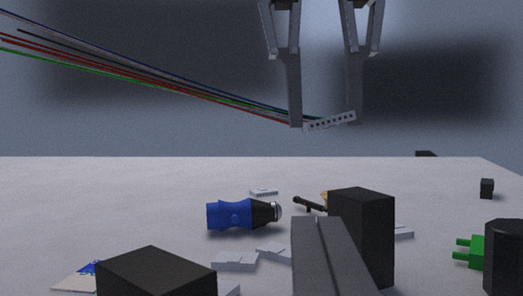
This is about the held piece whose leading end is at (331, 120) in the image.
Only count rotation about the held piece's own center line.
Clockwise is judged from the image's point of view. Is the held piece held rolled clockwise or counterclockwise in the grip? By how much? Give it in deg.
Counterclockwise, 12 degrees
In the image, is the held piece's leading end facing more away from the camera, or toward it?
Toward
